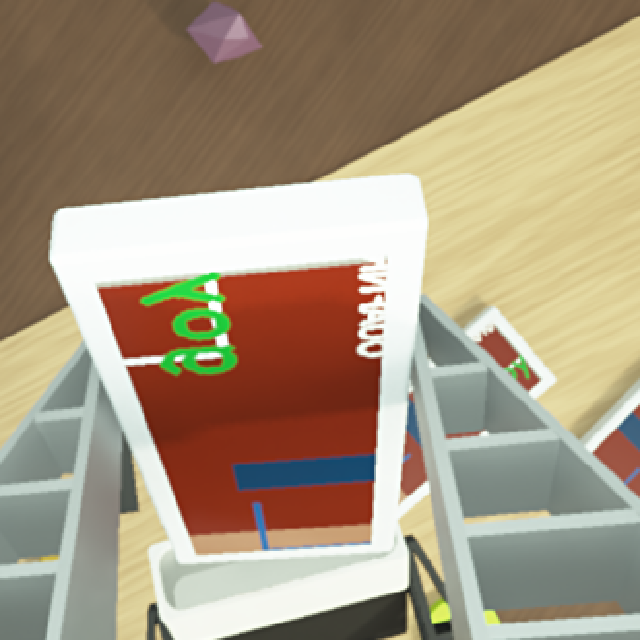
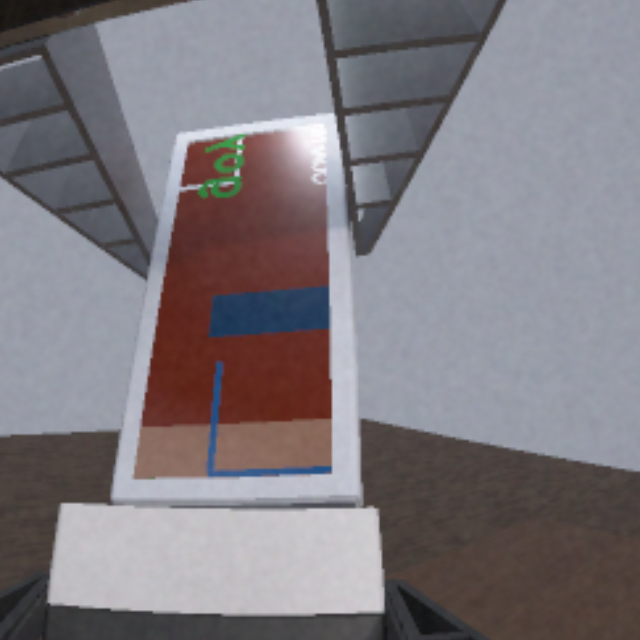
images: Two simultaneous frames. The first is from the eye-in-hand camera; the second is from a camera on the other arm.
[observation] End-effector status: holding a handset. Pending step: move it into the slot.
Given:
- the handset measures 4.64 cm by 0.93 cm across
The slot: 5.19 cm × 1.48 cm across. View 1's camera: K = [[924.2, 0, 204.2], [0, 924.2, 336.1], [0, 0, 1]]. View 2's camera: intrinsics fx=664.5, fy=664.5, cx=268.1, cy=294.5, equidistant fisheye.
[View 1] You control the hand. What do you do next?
Swing the handset's back end 2 degrees left and 3 degrees away from the camera, pivoting on its tip. Roll it 11 degrees counterclockwise, as seen from its back end. Shift the handset 2.4 mm left. Then slide it straight in.

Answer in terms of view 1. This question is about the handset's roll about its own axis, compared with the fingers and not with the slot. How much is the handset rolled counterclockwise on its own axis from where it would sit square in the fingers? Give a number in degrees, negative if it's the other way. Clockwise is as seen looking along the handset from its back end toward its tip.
0

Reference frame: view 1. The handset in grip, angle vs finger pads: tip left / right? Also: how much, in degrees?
3 degrees left

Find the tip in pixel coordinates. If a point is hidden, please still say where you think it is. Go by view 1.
x=283, y=538

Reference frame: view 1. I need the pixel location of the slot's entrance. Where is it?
x=275, y=550

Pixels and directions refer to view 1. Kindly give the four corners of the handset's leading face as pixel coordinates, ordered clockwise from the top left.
x=181, y=528, x=384, y=515, x=389, y=548, x=181, y=561

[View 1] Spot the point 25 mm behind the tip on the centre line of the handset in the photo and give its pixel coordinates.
x=275, y=489

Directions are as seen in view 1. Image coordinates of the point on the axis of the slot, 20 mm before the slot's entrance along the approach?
x=263, y=511

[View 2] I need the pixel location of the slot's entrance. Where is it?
x=219, y=526

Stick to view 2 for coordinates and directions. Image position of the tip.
x=233, y=511

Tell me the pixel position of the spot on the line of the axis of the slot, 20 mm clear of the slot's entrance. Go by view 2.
x=222, y=429

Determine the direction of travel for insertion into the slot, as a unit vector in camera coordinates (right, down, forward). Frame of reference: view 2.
[0.00, 0.77, -0.64]

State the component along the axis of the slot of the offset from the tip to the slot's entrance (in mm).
3.2

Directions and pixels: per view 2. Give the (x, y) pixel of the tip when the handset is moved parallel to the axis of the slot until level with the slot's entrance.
x=232, y=528

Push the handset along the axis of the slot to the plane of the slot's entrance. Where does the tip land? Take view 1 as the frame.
x=284, y=544

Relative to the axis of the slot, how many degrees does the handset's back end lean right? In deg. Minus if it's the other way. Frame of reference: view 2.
+2

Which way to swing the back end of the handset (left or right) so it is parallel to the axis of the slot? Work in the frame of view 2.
left

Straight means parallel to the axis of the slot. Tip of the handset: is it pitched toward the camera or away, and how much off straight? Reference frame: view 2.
Away, 3°
